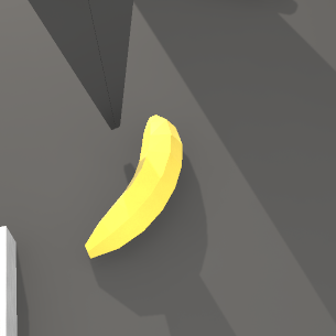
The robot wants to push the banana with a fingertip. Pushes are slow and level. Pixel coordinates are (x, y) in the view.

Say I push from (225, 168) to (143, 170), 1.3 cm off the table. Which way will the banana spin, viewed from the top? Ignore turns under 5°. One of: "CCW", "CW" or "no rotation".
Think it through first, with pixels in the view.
In the view, it goes mostly left.
The center of mass is at (146, 181).
The push's line passes above the center of mass.
Pushing left, above the center of mass, turns it counterclockwise.
Answer: CCW
